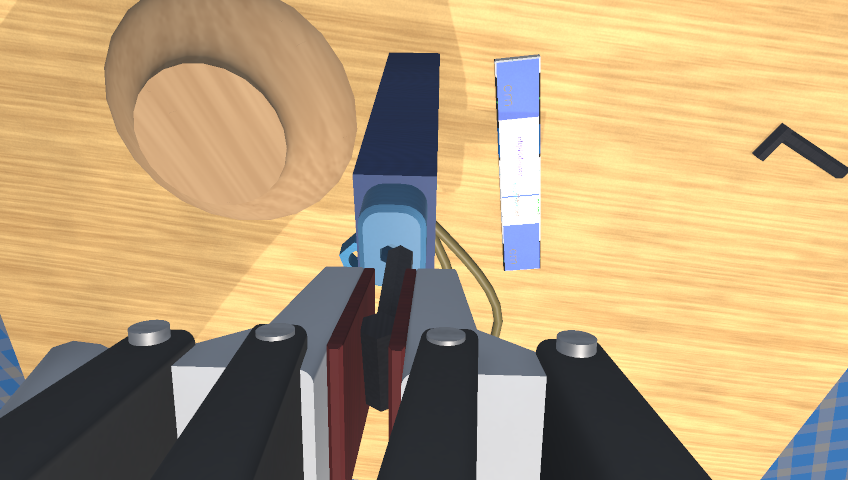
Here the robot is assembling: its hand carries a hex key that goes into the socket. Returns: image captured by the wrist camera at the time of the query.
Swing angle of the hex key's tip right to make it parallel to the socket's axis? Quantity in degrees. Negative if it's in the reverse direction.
-1.0
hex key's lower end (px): (400, 255)
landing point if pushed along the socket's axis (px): (403, 234)
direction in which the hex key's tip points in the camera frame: [0.05, -0.55, 0.83]
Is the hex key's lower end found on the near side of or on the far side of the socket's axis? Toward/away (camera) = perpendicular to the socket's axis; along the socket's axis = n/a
near side
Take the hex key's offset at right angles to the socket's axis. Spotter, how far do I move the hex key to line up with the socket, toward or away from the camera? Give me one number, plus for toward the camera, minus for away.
-6 mm
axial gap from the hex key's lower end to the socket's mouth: 9 mm
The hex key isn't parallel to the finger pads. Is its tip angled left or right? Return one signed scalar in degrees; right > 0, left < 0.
+1.0
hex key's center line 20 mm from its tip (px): (392, 313)
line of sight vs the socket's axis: 35.3°
